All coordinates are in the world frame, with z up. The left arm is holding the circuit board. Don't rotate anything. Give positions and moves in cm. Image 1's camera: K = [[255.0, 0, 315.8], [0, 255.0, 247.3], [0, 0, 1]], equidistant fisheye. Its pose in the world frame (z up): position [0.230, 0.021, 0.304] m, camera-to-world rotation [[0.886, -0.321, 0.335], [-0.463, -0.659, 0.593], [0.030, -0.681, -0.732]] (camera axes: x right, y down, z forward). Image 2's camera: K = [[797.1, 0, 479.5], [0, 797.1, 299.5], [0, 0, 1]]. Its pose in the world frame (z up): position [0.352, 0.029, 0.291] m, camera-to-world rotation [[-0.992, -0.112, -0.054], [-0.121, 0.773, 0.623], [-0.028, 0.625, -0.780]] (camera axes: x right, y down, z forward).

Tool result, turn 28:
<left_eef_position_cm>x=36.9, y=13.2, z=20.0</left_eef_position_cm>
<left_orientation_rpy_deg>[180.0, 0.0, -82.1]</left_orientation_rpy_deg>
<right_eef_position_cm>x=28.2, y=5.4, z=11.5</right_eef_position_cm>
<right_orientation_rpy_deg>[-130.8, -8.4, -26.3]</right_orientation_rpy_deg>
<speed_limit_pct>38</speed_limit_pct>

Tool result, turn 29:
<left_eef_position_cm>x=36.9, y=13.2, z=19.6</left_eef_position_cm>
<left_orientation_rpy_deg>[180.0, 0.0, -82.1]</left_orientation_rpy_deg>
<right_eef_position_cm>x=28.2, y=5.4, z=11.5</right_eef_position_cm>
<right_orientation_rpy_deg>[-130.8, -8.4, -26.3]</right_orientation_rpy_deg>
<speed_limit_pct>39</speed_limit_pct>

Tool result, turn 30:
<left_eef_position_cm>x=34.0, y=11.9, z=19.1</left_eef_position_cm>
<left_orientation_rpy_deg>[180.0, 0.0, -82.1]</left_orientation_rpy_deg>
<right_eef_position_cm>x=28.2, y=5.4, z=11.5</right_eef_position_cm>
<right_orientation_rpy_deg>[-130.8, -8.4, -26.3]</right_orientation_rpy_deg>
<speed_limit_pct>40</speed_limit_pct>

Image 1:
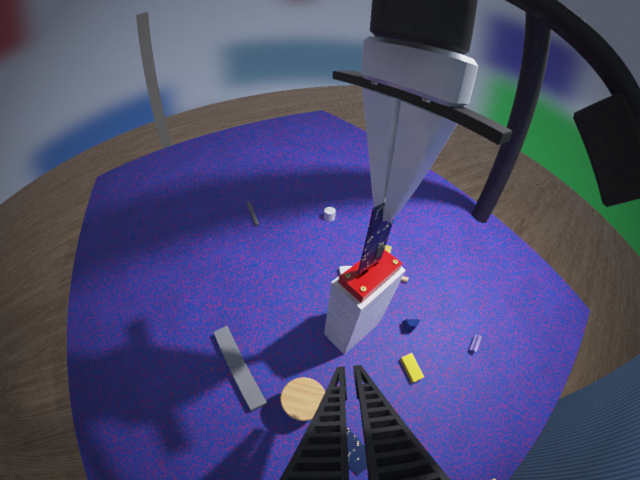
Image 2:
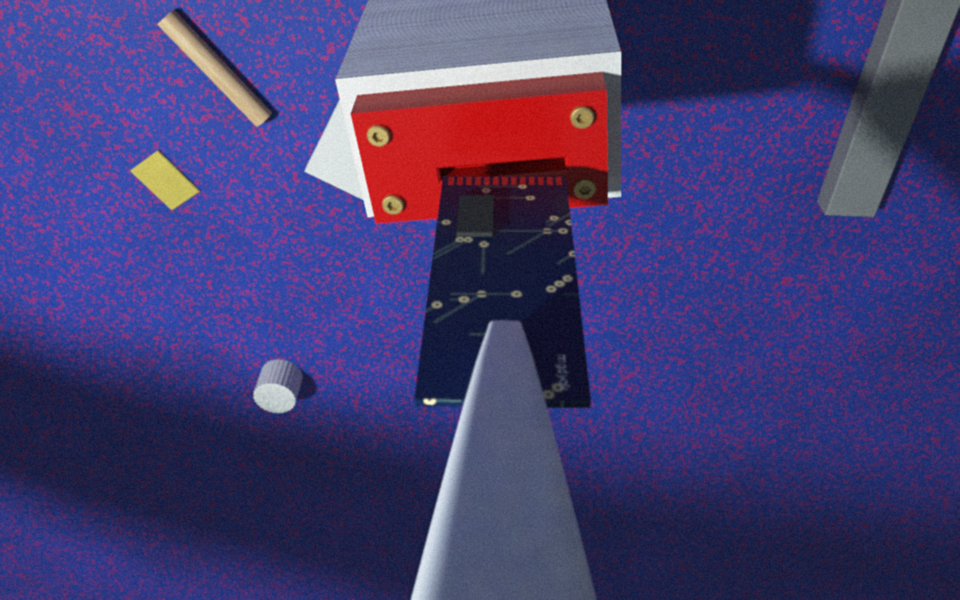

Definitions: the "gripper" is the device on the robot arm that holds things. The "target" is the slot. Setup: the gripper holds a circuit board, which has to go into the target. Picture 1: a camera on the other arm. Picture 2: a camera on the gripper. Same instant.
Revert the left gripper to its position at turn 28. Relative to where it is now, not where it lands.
x=2.9, y=1.3, z=0.9
